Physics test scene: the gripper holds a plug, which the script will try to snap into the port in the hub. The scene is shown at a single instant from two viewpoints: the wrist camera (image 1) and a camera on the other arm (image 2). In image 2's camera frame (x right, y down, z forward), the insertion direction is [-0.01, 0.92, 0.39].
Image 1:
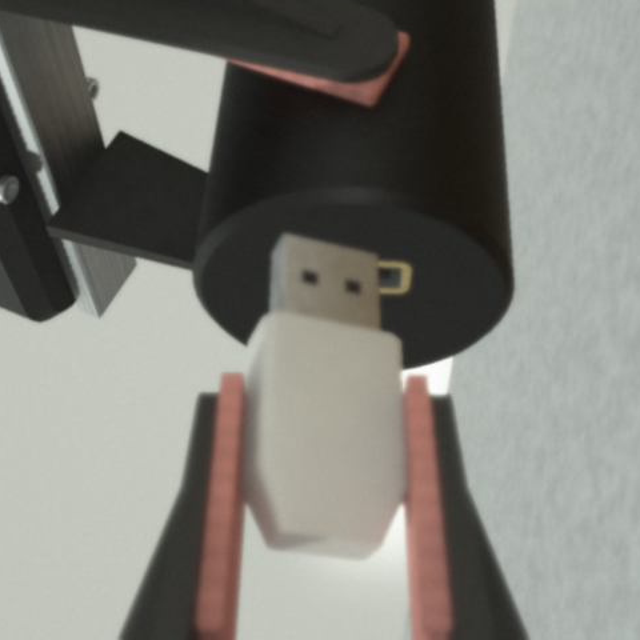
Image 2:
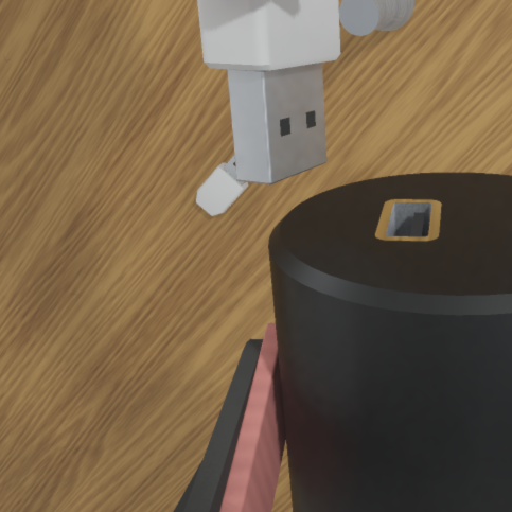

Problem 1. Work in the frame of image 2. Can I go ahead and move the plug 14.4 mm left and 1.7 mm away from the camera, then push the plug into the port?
Not yet. That move goes the wrong way. Swing the plug's tail end 3° toward the camera, pivoting on its tip. Twist it 20° counterclockwise, as seen from its tail end. Shift the plug 14.4 mm right and 1.7 mm away from the camera. Then guide it straight in.
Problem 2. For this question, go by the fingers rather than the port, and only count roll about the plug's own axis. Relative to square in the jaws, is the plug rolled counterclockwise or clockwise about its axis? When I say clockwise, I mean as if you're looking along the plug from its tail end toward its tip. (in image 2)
Clockwise
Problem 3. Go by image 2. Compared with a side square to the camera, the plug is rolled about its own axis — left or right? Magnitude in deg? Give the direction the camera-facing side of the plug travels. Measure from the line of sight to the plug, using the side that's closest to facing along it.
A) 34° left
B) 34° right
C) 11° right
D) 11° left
A
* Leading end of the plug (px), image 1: [325, 253]
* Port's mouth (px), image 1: [355, 276]
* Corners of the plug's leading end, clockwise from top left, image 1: [283, 231], [378, 253], [364, 273], [271, 253]
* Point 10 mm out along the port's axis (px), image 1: [352, 338]
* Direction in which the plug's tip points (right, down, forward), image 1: [0.01, -0.83, 0.56]
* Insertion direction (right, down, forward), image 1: [0.06, -0.83, 0.55]
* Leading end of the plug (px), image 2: [284, 171]
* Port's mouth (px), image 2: [410, 218]
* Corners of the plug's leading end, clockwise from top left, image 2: [235, 181], [295, 159], [328, 163], [271, 185]
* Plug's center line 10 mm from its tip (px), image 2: [278, 82]
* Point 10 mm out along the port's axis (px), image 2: [409, 137]
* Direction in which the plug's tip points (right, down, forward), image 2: [-0.01, 0.94, 0.35]
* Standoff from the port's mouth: 6.8 mm
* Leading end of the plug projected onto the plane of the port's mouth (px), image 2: [288, 228]
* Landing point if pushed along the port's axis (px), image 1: [327, 209]
